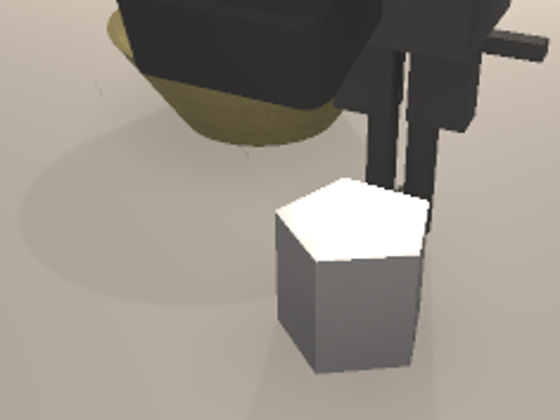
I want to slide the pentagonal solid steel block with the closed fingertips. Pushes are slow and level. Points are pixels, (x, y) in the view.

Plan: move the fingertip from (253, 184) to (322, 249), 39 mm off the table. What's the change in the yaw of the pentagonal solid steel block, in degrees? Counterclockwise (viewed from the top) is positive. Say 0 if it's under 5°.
41
